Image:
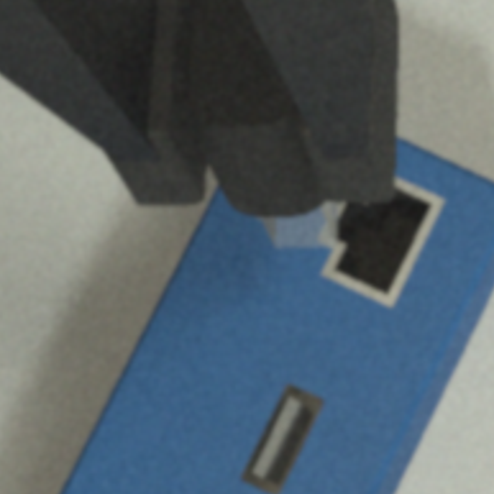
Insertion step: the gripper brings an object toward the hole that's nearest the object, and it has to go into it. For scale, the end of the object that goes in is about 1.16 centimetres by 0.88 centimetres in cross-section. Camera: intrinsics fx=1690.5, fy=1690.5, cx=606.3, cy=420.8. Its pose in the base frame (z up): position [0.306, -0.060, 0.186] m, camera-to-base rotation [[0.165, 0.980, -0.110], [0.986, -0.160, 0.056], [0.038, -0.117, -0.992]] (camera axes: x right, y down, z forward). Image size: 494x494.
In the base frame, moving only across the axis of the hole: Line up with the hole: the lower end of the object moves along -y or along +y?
+y
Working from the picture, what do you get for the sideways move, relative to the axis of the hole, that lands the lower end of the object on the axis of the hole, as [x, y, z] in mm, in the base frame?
[2.7, 6.8, 0.0]
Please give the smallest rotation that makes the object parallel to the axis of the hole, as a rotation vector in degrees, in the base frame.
[-1, 11, 0]
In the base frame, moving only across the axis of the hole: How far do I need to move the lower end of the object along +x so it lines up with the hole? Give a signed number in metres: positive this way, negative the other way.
0.0027
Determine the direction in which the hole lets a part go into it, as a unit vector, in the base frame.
[0.00, 0.00, -1.00]
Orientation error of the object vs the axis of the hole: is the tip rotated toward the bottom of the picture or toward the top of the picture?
down
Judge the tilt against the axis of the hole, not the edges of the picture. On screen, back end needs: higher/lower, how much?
Lower, 11°
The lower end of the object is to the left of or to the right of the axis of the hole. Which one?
left
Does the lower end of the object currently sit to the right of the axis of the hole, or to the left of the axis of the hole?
left
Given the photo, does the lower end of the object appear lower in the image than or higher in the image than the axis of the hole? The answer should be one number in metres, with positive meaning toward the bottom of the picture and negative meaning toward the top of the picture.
-0.0016
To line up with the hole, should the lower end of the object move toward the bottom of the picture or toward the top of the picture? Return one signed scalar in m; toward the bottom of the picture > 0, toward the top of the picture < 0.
0.0016
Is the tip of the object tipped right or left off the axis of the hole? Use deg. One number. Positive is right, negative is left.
3
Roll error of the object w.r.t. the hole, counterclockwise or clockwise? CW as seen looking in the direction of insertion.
counterclockwise
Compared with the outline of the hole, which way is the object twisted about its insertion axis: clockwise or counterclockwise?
It's twisted counterclockwise.
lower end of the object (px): (308, 199)
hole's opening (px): (383, 237)
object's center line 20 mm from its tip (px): (272, 111)
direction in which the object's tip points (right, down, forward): [0.01, 0.30, 0.95]
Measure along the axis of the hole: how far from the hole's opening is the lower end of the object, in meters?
Hard to tell when looking along the axis: probably 0.0030 to 0.0240 m. A side view would help.
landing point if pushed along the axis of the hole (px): (321, 223)
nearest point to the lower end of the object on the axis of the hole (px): (373, 213)
